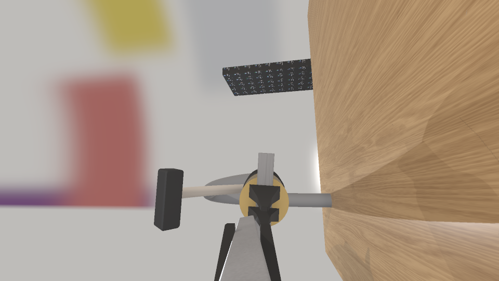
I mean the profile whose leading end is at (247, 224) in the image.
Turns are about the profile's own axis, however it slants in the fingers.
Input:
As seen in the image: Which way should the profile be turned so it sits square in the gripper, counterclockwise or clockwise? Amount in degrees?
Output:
11° clockwise
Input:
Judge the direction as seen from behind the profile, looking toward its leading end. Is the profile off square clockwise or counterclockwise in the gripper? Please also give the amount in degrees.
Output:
11° counterclockwise
